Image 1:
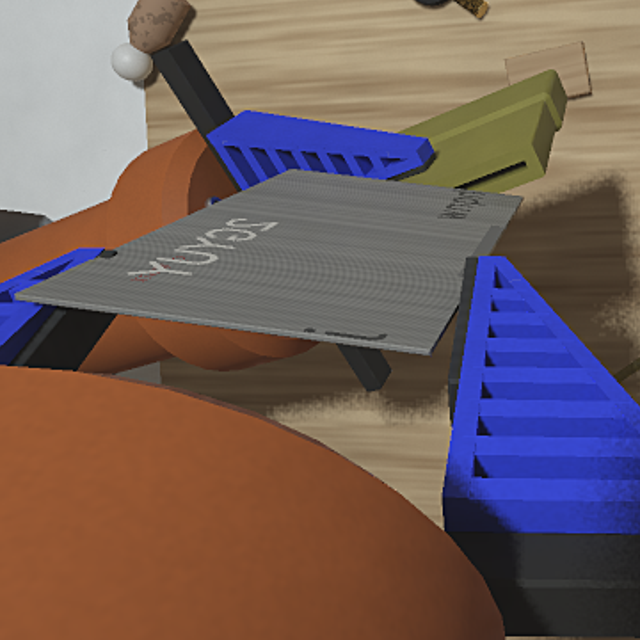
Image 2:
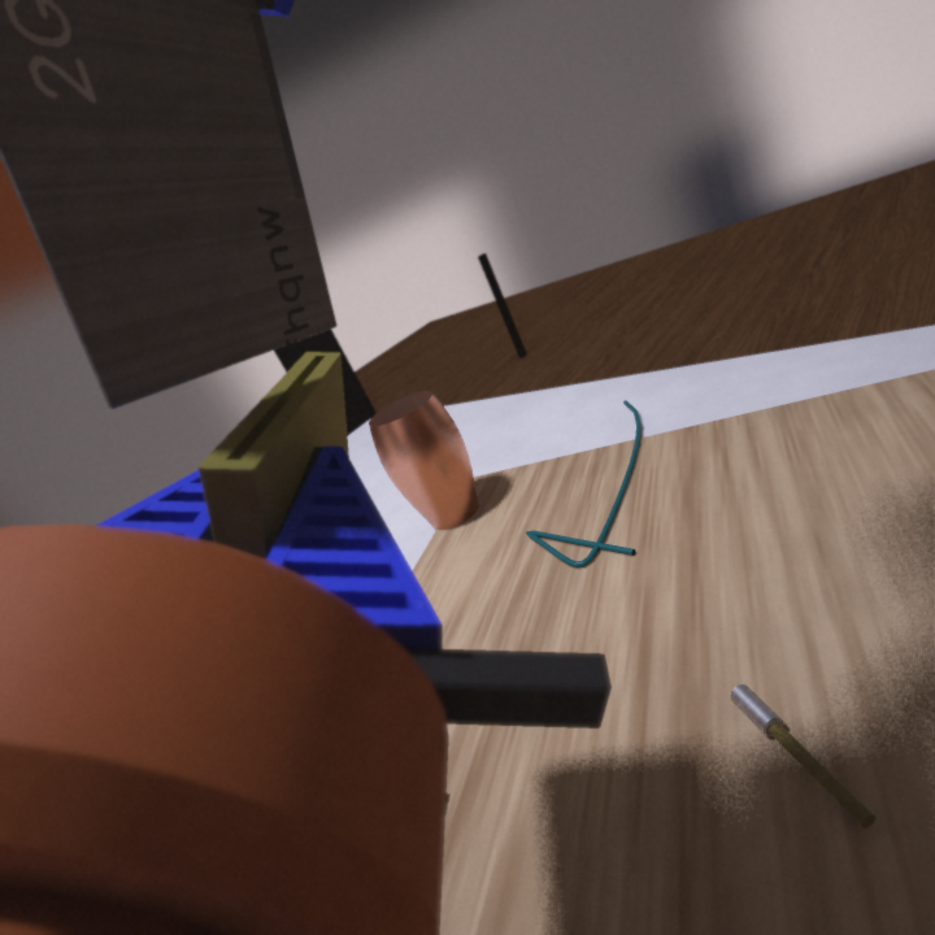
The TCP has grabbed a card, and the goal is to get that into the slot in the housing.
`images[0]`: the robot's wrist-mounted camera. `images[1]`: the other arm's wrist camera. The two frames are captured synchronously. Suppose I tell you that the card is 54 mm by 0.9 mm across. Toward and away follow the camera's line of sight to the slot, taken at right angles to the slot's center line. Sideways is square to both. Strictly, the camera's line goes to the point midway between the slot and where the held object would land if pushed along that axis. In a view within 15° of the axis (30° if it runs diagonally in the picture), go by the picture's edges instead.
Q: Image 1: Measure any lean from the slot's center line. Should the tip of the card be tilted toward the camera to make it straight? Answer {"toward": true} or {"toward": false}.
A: {"toward": true}
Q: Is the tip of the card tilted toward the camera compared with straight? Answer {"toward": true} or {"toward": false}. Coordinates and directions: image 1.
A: {"toward": false}
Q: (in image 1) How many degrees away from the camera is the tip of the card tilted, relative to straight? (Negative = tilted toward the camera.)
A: 8°
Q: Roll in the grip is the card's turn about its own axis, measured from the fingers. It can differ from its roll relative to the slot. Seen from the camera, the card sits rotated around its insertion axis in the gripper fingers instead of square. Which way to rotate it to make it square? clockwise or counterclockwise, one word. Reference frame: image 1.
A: counterclockwise
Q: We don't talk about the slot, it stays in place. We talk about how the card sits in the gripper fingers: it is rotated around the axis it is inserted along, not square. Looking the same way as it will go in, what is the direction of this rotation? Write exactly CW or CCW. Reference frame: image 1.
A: CW
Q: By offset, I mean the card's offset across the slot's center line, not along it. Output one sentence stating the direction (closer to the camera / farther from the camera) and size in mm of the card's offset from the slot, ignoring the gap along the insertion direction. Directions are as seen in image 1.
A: The card is 6 mm closer to the camera.
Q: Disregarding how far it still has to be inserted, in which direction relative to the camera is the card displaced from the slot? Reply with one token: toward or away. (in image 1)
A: toward
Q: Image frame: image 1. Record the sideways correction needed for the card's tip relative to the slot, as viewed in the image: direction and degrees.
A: Left, 7°
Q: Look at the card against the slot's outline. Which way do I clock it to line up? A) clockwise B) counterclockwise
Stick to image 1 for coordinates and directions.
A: B
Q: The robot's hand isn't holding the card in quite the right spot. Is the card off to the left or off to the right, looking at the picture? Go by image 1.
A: It's off to the left.
